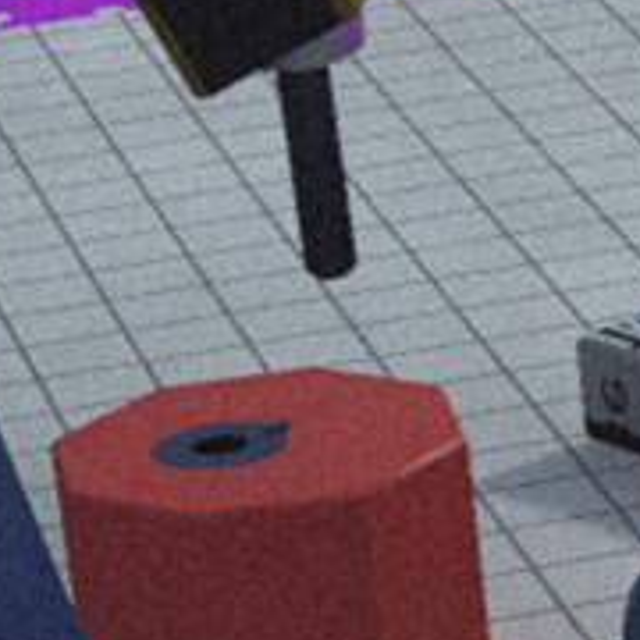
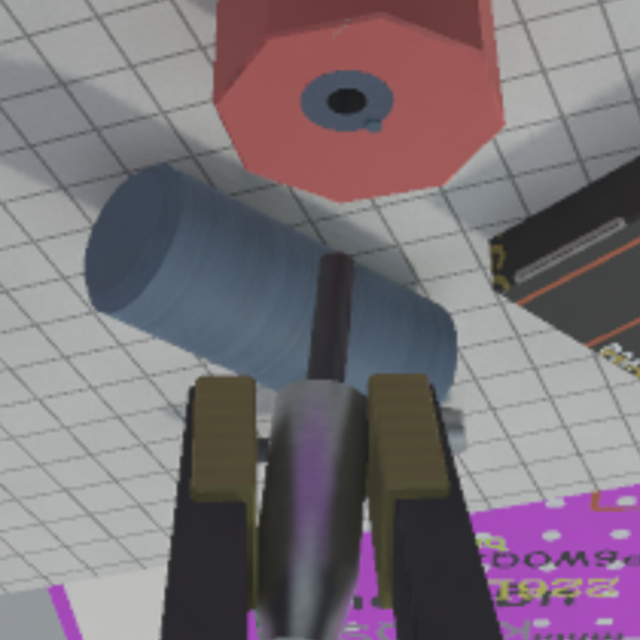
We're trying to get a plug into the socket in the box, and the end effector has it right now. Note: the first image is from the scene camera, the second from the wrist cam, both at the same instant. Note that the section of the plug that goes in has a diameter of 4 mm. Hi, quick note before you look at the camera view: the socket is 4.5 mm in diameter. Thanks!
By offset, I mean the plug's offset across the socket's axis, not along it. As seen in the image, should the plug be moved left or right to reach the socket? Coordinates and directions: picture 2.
Right
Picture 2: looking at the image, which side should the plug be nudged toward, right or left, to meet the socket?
right
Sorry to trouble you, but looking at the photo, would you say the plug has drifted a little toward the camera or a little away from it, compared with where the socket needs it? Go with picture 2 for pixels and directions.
away
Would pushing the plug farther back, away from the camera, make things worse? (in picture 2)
Yes
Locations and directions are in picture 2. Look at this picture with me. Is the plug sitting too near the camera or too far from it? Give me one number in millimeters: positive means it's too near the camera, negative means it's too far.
-10.3 mm
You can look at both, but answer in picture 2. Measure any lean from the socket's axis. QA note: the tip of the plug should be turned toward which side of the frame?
Left
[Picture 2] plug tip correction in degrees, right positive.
-6
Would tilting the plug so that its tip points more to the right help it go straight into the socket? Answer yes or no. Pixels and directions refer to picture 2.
no
